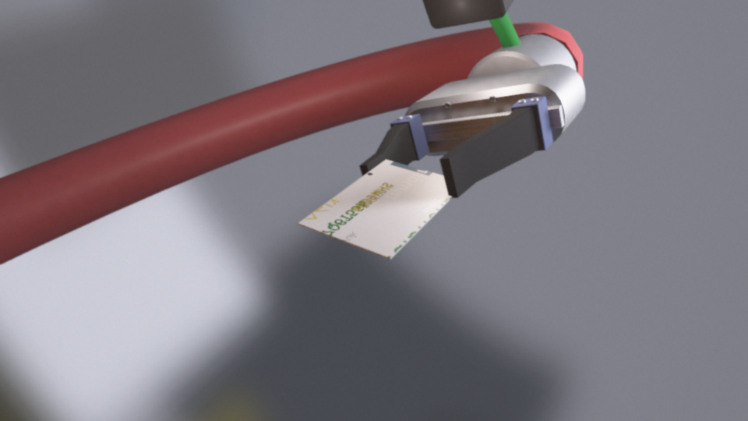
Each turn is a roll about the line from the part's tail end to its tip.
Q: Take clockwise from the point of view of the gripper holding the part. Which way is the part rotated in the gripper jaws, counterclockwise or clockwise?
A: Counterclockwise
